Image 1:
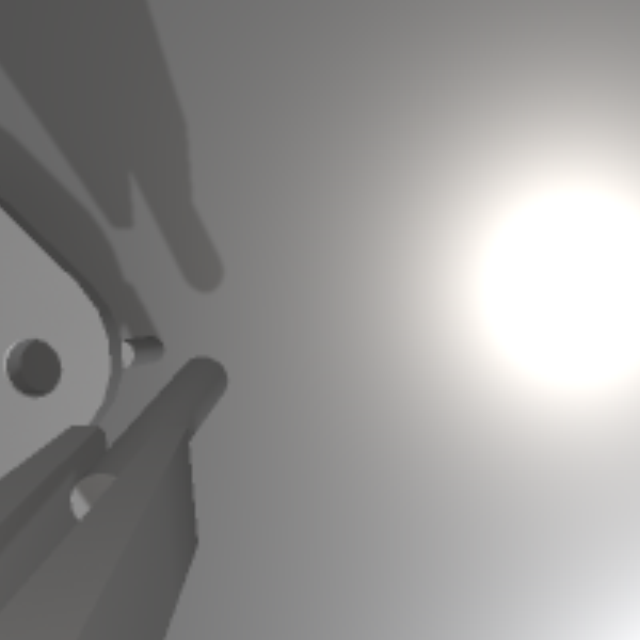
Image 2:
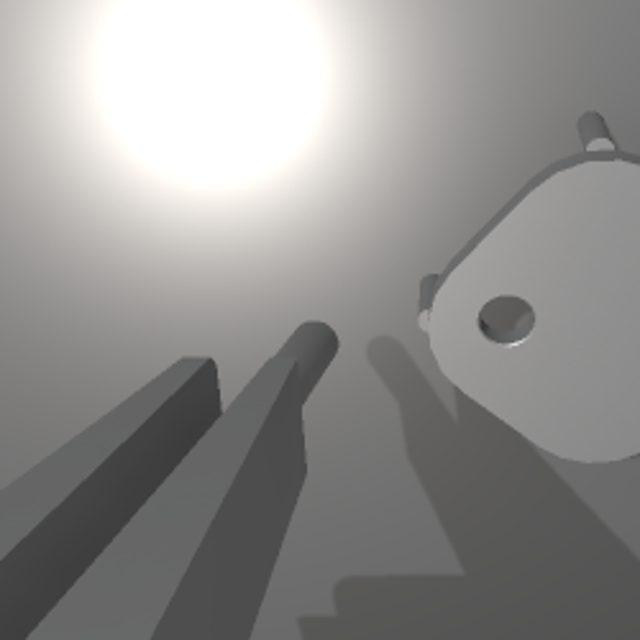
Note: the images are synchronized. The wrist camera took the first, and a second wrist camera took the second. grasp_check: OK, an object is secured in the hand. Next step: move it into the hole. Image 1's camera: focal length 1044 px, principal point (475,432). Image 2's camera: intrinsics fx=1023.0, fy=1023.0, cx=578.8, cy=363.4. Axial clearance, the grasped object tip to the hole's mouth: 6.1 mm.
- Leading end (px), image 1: (204,379)
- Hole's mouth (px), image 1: (32,367)
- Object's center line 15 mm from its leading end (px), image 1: (180,408)
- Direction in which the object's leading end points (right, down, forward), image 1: [-0.01, -0.34, 0.94]
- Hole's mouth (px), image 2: (507,321)
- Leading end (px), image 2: (315,342)
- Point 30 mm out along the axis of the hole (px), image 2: (515,418)
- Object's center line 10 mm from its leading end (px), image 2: (301,362)
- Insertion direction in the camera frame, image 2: [-0.10, -0.53, 0.84]
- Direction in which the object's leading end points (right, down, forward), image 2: [-0.01, -0.34, 0.94]
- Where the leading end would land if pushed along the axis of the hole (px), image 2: (319,324)
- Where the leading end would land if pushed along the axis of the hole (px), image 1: (216,376)
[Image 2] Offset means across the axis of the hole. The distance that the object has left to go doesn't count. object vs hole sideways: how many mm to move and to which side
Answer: 32.4 mm, right
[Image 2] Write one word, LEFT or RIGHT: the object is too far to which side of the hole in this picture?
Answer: LEFT
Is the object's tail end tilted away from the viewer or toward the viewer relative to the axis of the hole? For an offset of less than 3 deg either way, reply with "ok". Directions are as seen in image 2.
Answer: Toward
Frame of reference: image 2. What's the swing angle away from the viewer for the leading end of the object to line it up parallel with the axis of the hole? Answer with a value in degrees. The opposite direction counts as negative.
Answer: -11.2
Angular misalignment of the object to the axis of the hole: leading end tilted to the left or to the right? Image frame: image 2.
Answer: Right
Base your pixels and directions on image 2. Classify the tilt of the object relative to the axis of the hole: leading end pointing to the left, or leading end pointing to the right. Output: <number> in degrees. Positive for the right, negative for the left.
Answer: 7.1
